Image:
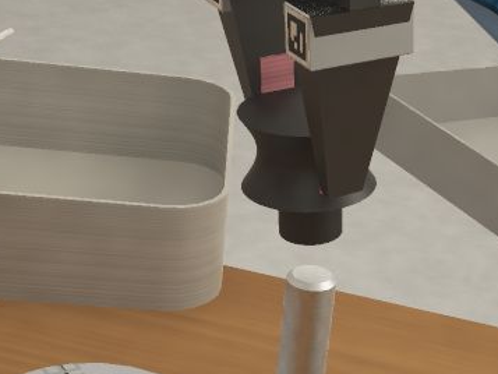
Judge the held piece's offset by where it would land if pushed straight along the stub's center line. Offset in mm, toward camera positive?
-4 mm
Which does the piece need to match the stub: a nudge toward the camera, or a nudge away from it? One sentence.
It needs a nudge toward the camera.
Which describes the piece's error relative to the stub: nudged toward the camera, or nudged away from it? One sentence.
It's nudged away from the camera.
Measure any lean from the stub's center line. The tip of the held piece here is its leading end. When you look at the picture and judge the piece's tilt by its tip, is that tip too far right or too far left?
The tip is too far right.
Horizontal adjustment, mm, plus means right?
2 mm
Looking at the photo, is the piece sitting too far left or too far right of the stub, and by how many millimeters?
Too far left, 2 mm
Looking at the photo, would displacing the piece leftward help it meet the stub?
No
